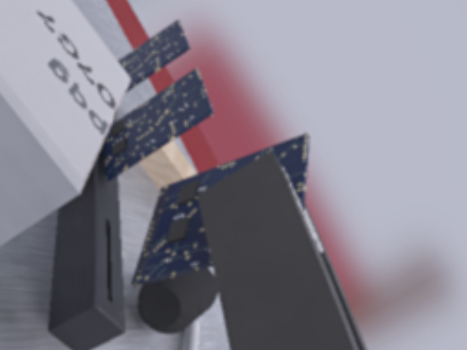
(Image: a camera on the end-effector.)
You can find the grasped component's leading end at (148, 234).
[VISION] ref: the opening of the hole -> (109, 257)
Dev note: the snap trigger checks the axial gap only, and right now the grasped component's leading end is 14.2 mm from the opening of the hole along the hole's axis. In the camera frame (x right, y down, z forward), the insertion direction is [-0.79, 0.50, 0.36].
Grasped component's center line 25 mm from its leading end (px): (220, 210)
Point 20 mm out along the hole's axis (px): (165, 224)
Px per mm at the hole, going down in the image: 3.4
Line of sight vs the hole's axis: 67°
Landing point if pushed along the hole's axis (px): (109, 257)
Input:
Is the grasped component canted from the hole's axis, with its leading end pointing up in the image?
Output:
Yes
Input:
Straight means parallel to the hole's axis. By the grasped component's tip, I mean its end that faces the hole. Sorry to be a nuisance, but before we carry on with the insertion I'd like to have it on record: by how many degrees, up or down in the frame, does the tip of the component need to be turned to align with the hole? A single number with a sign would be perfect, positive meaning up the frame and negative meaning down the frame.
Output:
-10°
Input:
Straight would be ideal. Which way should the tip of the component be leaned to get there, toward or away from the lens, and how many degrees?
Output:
Toward the lens, 19°
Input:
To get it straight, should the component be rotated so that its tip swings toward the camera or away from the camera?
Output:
Toward the camera
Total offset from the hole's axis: 0.0001 m
